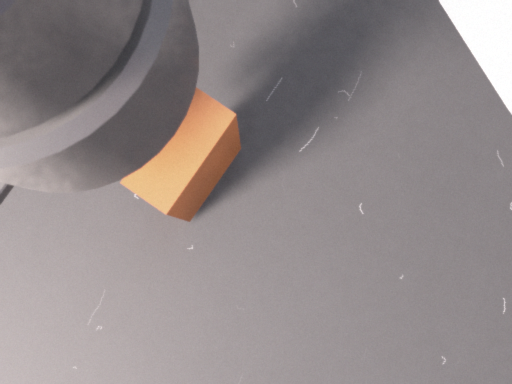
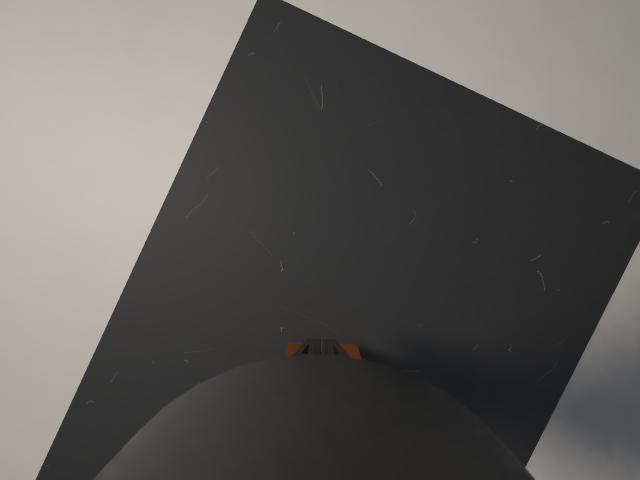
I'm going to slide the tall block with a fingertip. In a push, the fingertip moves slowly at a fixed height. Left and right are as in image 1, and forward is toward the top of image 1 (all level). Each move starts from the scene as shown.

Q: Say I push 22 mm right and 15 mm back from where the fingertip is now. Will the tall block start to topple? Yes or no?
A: Yes

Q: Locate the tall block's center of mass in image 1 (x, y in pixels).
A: [190, 162]

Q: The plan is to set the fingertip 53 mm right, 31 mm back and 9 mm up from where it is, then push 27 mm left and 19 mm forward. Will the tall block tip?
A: Yes.
